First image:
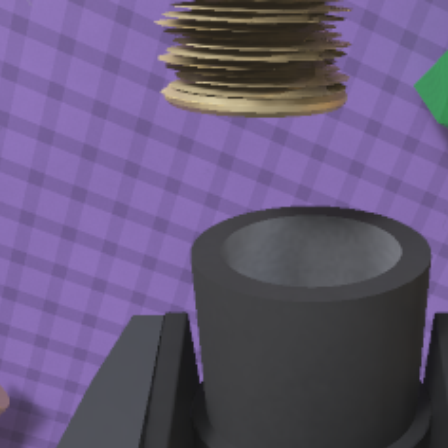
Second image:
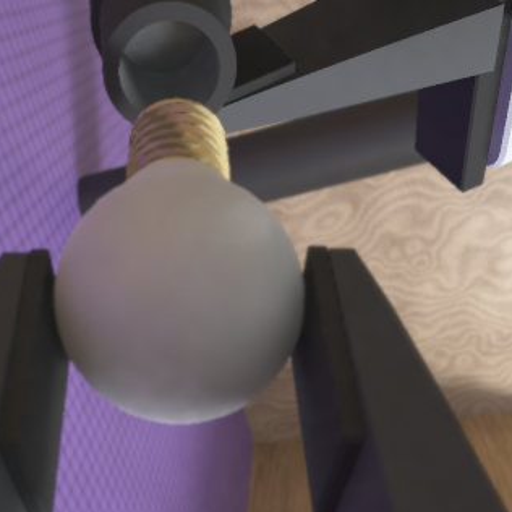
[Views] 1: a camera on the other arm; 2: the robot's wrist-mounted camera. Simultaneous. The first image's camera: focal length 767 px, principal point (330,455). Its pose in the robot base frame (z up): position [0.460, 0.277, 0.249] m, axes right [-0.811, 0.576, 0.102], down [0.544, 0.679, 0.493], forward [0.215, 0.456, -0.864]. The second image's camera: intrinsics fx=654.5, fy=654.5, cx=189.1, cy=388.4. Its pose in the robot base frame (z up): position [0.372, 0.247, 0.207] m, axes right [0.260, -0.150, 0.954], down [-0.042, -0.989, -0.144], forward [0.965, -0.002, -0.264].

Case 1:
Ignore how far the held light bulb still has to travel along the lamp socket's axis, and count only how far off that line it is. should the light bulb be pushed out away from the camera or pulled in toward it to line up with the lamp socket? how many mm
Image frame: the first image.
pulled in toward the camera, 1.1 mm
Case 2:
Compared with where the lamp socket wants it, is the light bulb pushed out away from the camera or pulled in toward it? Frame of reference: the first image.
Pushed out
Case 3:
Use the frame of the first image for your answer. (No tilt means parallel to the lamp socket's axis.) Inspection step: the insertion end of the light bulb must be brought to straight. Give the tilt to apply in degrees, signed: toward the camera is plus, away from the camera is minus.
-5°
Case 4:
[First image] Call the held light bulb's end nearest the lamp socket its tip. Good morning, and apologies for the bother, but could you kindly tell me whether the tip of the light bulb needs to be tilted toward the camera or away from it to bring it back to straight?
Away
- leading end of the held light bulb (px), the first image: (256,102)
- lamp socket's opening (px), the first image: (311,247)
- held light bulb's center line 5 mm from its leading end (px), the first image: (254,25)
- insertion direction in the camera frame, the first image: [-0.01, 0.79, 0.61]
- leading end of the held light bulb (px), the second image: (177,141)
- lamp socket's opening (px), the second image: (169,73)
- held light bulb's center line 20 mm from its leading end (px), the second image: (178,236)
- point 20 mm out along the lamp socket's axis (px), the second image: (183,154)
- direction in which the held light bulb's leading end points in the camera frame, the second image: [-0.02, -0.81, 0.59]
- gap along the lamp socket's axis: 10.9 mm
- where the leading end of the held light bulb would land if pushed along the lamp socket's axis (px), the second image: (170,99)
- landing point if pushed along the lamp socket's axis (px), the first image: (262,243)
